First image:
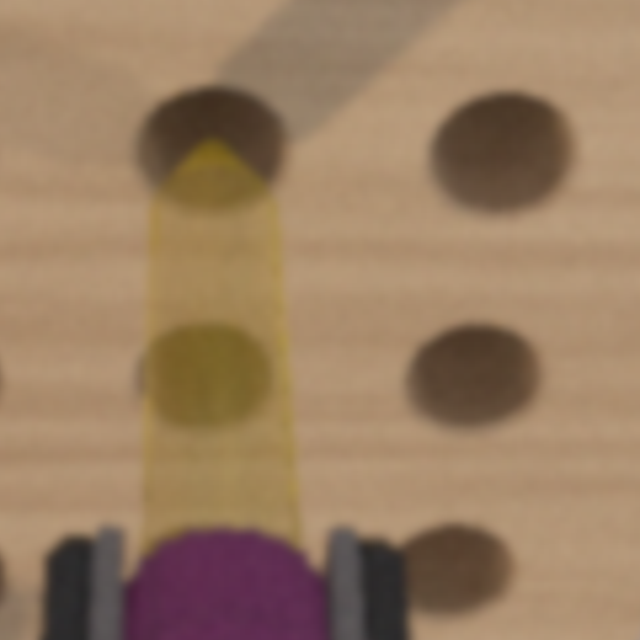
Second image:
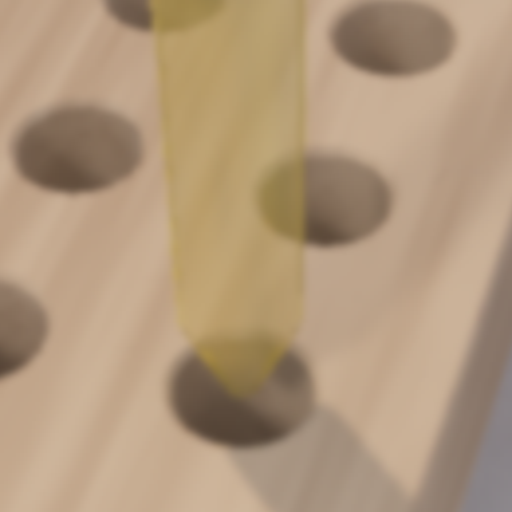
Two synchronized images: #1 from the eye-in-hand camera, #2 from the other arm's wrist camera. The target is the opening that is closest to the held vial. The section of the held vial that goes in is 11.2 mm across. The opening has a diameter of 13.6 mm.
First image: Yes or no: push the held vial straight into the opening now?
Yes. It's lined up and straight, so push it straight in.
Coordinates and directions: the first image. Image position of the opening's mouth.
(212, 152)
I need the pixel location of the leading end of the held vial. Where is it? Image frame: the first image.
(212, 153)
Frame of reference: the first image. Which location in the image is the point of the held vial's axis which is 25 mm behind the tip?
(216, 325)
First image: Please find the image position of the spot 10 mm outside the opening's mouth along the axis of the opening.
(213, 216)
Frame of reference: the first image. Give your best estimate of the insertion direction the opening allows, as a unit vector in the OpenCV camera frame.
[-0.08, -0.54, 0.84]
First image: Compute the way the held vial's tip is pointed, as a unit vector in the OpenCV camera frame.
[-0.08, -0.54, 0.84]
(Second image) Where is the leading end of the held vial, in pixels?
(243, 386)
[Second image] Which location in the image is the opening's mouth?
(243, 387)
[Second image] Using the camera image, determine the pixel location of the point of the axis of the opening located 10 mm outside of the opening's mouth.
(240, 312)
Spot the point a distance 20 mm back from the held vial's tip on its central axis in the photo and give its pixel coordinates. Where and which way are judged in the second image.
(237, 228)
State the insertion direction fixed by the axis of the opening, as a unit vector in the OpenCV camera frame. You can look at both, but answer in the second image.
[0.03, 0.59, 0.81]
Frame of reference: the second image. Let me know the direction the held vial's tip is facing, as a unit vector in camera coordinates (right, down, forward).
[0.03, 0.59, 0.81]
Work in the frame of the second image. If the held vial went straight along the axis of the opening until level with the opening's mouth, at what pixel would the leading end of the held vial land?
(243, 387)
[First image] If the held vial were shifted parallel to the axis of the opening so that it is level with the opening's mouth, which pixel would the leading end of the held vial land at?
(212, 152)
